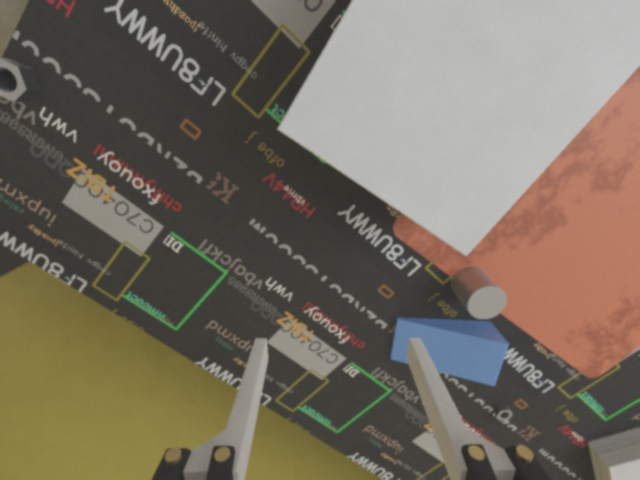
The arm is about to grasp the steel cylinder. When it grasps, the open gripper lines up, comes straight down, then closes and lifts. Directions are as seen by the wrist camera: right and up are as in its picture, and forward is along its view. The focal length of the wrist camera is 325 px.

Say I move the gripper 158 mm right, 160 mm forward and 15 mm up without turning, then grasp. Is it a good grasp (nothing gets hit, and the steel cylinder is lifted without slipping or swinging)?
No.

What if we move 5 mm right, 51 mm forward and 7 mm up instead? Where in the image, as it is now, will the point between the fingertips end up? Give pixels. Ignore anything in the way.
[341, 311]

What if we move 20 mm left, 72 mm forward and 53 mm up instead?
[304, 239]
